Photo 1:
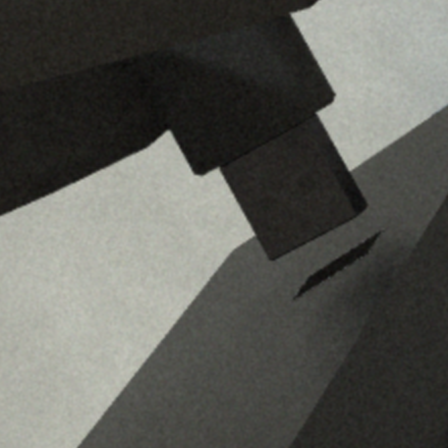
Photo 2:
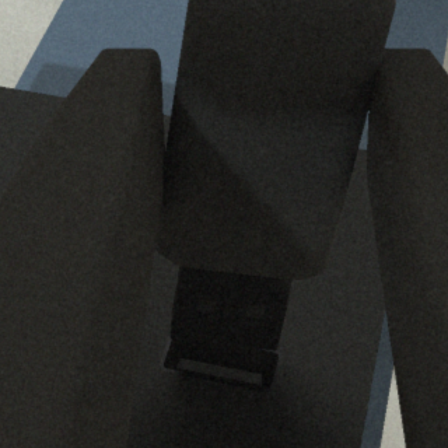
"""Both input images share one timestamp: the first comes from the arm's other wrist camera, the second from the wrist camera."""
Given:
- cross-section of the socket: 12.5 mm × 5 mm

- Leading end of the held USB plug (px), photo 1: (319, 234)
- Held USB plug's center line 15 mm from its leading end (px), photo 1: (253, 115)
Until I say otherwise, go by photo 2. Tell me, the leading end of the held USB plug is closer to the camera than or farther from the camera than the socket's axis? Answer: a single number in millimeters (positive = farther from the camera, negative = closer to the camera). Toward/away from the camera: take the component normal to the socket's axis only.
+1.2
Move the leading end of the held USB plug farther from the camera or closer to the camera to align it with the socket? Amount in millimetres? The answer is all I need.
1.2 mm closer
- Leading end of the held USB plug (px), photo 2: (223, 332)
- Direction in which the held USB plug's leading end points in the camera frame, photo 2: [-0.17, 0.82, 0.55]
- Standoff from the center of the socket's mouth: 3.7 mm
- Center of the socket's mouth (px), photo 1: (337, 265)
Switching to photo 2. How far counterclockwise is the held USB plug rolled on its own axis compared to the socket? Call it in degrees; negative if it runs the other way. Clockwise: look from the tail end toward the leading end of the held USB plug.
+12
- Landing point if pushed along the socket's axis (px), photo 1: (341, 259)
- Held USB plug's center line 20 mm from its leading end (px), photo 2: (252, 191)
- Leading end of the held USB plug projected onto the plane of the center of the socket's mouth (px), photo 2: (223, 351)
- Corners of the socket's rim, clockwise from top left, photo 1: (309, 276), (384, 229), (367, 253), (291, 301)
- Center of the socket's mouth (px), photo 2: (221, 360)
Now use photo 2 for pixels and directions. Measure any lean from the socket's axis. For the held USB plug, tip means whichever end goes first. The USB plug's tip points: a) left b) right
a
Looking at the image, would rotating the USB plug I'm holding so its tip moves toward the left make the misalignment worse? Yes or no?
Yes
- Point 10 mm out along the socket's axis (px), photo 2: (222, 306)
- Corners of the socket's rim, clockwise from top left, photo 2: (174, 332), (279, 353), (270, 389), (162, 367)
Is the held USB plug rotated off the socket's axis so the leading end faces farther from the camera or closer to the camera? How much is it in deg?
10° closer
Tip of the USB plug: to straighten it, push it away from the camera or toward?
Away
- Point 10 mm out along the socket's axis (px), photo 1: (278, 197)
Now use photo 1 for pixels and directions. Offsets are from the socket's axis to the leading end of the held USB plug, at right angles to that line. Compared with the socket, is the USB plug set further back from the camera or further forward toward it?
Further back
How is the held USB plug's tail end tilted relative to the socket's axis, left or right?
Right
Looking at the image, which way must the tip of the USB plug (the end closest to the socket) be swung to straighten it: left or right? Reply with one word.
right
